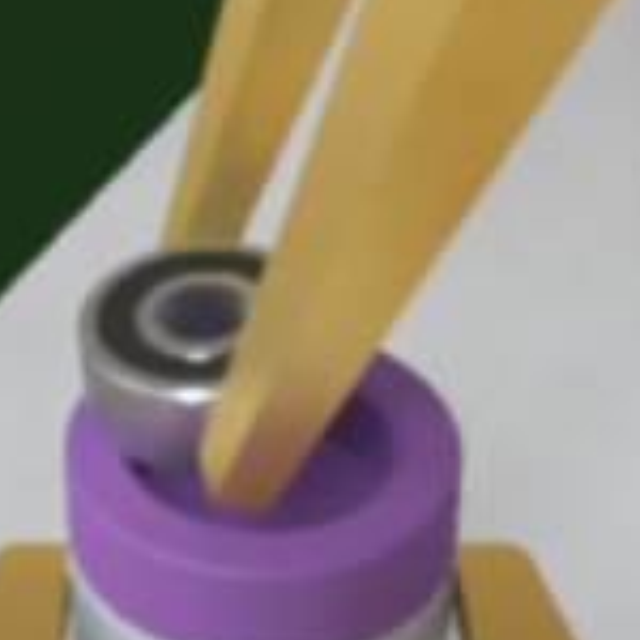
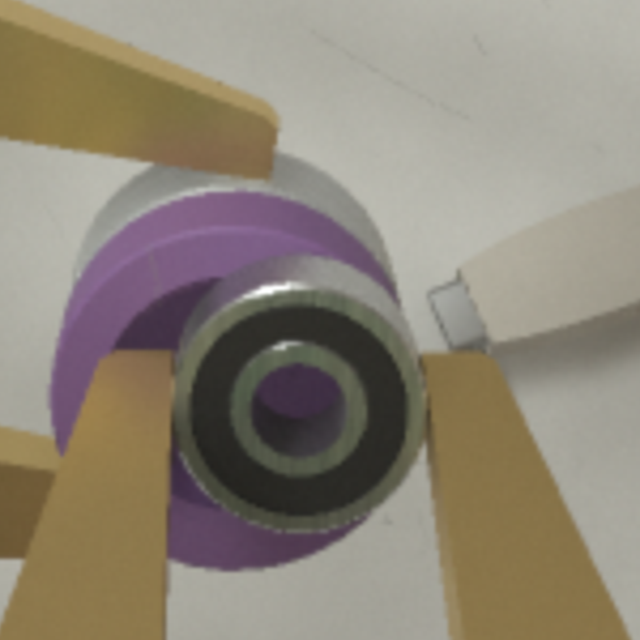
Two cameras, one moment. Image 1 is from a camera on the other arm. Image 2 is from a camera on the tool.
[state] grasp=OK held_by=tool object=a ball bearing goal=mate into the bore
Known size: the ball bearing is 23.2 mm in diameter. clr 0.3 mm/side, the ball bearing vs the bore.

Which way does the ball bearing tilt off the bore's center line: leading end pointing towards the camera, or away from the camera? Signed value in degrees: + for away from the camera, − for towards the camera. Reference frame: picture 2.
+4
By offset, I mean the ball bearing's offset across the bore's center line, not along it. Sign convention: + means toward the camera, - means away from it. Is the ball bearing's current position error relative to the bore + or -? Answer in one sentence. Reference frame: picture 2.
The error is +.
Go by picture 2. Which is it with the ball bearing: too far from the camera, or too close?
Too close to the camera, 3.5 mm.
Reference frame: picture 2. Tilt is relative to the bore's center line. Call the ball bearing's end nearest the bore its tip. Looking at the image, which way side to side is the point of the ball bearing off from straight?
Right
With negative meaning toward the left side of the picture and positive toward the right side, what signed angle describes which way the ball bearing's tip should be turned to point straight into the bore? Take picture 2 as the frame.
-2°
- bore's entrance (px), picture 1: (262, 432)
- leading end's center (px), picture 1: (210, 384)
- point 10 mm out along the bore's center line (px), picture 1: (263, 339)
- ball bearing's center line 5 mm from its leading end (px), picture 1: (206, 341)
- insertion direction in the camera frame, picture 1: [0.01, 0.93, 0.38]
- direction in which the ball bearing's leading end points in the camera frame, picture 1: [0.08, 0.90, 0.42]
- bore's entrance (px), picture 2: (234, 403)
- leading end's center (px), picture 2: (297, 372)
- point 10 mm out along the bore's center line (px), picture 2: (234, 459)
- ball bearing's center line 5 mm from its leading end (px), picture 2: (298, 395)
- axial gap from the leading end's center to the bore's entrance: 1.3 mm
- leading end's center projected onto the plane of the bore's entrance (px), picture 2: (297, 366)
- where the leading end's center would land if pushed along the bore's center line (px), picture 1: (210, 396)
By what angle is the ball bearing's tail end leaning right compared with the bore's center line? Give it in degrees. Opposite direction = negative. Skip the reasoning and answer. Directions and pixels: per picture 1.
-4
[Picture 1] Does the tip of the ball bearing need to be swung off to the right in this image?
No.
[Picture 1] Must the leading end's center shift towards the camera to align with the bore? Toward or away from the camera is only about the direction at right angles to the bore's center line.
yes
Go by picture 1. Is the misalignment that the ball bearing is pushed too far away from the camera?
Yes
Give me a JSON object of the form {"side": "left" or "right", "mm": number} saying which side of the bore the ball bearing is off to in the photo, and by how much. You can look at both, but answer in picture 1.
{"side": "left", "mm": 4.8}
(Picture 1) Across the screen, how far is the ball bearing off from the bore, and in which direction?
4.8 mm to the left
